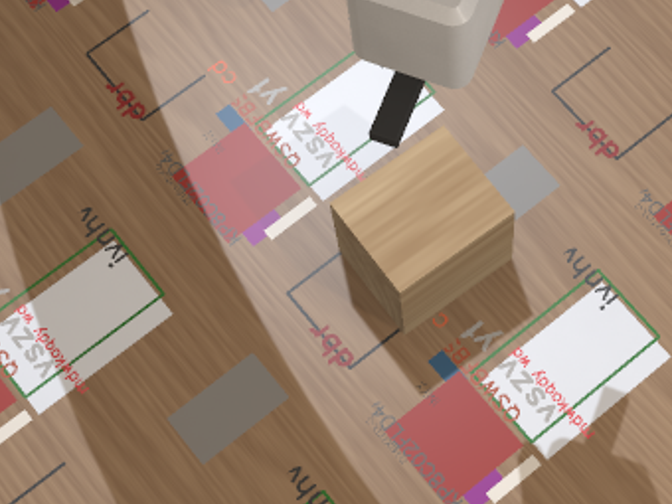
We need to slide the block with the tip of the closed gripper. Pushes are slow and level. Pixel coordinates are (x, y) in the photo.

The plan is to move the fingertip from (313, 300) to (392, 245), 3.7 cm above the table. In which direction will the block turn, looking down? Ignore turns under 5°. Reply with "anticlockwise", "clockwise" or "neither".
neither
